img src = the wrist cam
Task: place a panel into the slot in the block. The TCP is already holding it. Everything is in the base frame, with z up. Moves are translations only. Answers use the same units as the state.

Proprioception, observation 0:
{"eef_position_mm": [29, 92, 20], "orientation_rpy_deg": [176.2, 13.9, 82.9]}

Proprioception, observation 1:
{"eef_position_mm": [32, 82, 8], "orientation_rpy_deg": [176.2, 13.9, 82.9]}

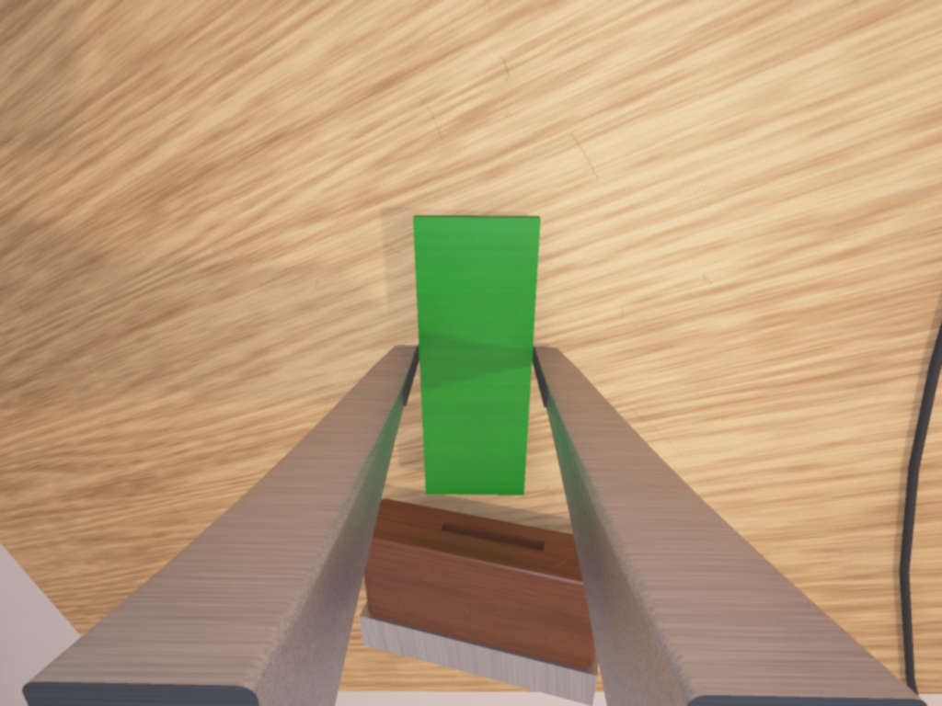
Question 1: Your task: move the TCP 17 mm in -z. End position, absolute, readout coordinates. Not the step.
[32, 82, -9]
